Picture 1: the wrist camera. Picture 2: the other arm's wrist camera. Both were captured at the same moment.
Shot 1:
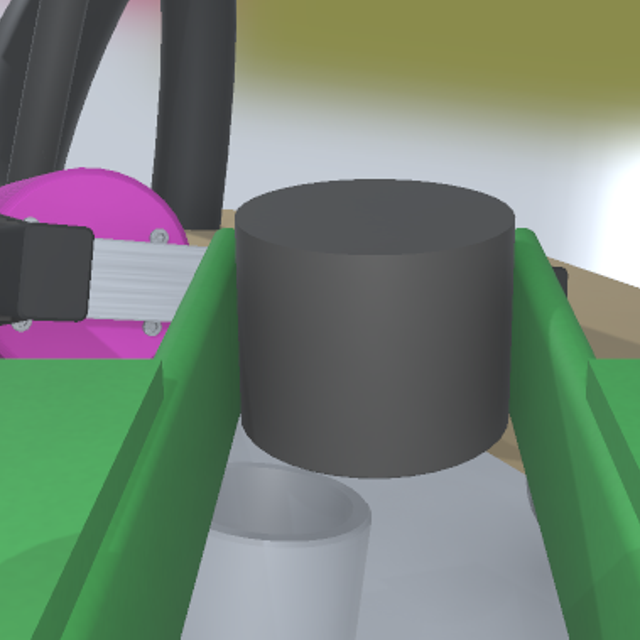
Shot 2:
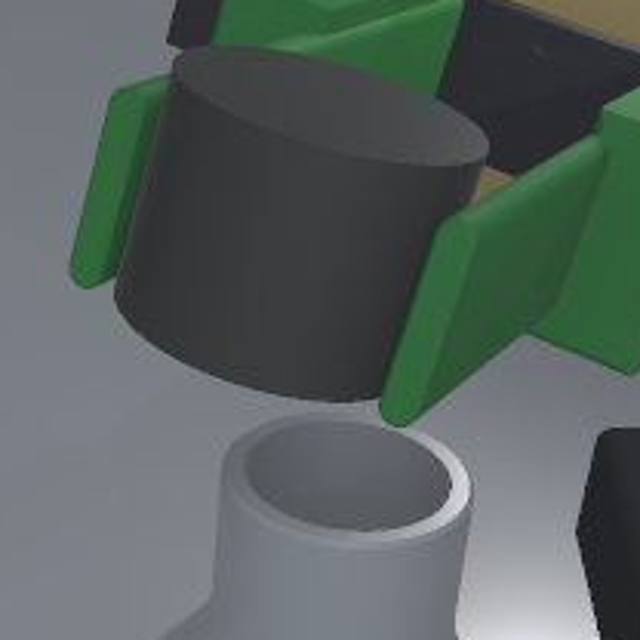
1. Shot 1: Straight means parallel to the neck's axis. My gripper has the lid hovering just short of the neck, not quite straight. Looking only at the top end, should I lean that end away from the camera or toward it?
Away from the camera.
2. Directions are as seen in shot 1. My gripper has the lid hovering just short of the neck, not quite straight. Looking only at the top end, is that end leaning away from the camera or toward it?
Toward the camera.
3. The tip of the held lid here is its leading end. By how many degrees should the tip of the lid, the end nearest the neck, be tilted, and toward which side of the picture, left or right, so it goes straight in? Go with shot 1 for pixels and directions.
7° to the left
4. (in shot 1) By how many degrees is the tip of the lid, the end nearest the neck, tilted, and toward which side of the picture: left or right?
7° to the right
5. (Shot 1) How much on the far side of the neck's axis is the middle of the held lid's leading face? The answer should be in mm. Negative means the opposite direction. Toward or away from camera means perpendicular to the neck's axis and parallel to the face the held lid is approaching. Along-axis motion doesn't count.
-1.5
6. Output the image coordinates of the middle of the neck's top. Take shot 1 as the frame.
(266, 498)
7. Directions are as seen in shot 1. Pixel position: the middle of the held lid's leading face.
(374, 412)
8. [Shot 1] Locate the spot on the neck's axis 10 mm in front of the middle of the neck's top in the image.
(276, 419)
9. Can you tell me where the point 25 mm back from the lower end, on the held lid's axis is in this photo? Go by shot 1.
(374, 213)
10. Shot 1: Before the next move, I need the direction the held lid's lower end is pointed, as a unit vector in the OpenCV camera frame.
[0.00, 0.97, 0.25]
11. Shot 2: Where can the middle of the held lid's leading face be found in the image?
(262, 329)
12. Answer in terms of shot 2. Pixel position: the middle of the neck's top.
(347, 473)
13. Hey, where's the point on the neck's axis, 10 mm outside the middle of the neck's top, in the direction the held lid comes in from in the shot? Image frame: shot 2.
(357, 390)
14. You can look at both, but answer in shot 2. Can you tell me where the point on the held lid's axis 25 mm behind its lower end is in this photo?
(330, 103)
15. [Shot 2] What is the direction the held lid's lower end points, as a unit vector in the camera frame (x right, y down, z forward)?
[-0.23, 0.88, 0.43]
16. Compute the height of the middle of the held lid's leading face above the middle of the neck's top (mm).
12.8 mm
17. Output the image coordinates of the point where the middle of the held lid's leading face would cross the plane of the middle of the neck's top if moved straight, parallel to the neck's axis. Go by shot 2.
(253, 434)
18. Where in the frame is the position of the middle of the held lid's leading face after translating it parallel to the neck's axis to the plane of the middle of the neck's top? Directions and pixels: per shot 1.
(361, 514)
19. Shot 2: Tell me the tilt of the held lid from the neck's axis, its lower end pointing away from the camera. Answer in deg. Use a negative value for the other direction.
-6
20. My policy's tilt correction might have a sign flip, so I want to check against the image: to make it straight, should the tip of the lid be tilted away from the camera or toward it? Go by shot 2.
The tip should be tilted away from the camera.
